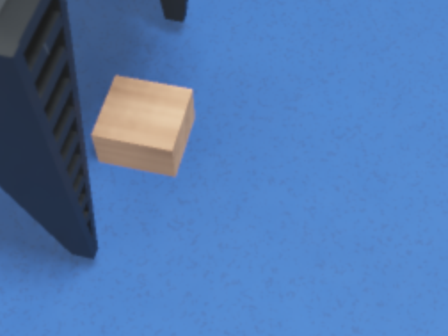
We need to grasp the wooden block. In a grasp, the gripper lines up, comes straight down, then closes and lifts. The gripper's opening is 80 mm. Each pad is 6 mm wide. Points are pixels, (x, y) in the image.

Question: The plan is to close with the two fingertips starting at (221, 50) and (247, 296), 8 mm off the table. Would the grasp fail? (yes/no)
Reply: yes
